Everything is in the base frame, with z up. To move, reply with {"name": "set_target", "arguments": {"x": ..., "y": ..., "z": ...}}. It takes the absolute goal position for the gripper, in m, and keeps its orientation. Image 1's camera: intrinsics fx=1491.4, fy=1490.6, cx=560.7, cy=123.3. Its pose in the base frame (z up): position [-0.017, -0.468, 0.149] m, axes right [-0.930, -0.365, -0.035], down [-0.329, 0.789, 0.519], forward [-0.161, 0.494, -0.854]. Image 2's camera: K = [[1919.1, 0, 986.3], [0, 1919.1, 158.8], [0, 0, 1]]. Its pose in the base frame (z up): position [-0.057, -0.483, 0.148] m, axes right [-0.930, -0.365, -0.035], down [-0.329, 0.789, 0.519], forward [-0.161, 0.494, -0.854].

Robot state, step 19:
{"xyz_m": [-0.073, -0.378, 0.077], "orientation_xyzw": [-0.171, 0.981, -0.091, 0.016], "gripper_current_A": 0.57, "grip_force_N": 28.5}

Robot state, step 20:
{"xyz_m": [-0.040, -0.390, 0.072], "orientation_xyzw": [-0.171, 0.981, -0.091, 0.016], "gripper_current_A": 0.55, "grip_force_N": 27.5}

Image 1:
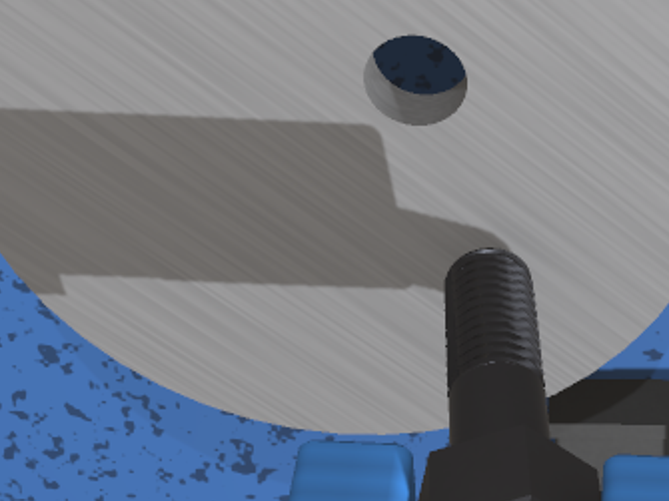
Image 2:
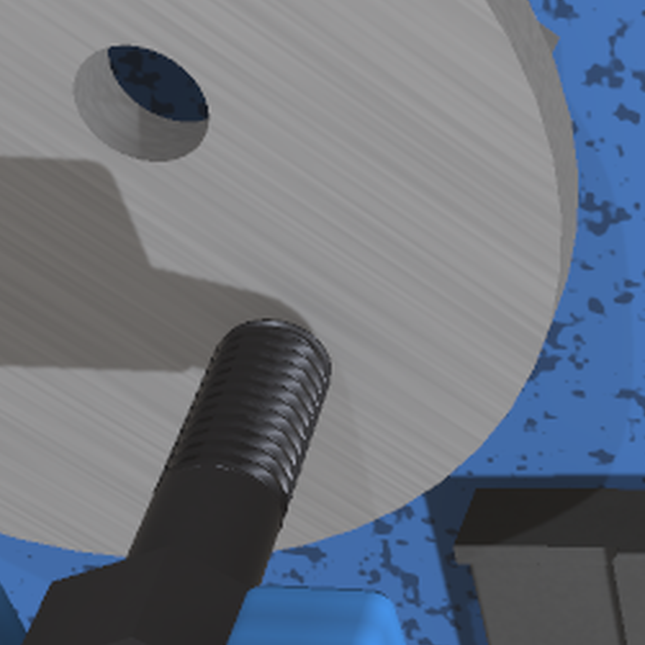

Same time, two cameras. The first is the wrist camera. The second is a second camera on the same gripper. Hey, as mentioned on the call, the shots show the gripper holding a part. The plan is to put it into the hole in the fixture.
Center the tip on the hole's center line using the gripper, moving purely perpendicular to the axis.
{"name": "set_target", "arguments": {"x": -0.028, "y": -0.406, "z": 0.072}}
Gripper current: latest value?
0.55 A
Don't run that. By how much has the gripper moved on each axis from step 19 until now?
[0.033, -0.012, -0.005]
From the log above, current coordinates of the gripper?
[-0.040, -0.390, 0.072]
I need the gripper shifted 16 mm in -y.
{"name": "set_target", "arguments": {"x": -0.040, "y": -0.406, "z": 0.072}}
